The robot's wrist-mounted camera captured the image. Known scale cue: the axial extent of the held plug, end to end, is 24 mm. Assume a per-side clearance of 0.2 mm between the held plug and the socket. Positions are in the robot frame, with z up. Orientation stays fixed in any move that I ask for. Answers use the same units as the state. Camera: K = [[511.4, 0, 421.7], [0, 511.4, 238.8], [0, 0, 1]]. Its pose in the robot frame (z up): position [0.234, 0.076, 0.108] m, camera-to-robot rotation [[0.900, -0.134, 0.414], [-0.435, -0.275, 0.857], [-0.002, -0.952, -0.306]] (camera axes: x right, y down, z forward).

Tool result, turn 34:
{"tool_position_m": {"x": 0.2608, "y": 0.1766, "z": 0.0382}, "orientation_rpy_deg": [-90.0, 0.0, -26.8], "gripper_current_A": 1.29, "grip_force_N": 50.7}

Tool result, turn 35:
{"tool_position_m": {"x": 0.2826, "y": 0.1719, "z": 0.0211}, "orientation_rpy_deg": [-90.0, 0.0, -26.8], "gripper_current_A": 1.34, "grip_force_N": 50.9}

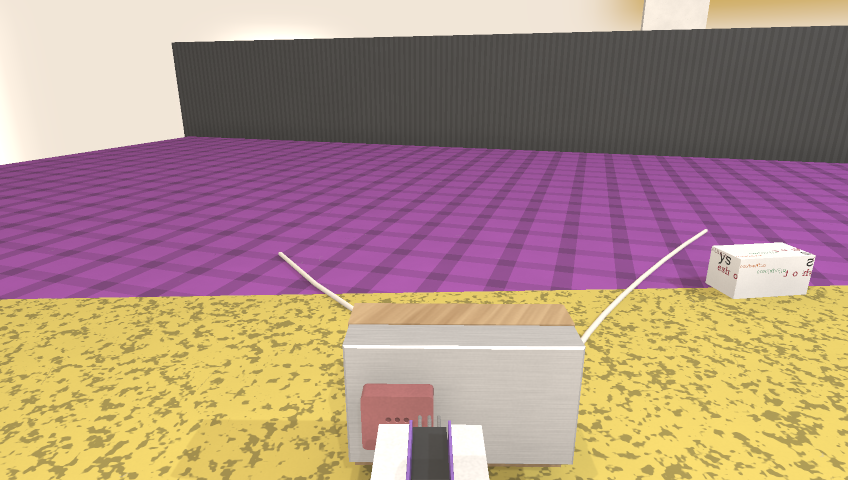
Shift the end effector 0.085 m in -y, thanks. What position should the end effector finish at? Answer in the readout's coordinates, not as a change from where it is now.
{"x": 0.2826, "y": 0.0869, "z": 0.0211}
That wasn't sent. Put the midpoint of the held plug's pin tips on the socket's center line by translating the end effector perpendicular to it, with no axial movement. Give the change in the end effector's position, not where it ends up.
{"x": -0.0081, "y": 0.0041, "z": -0.0055}
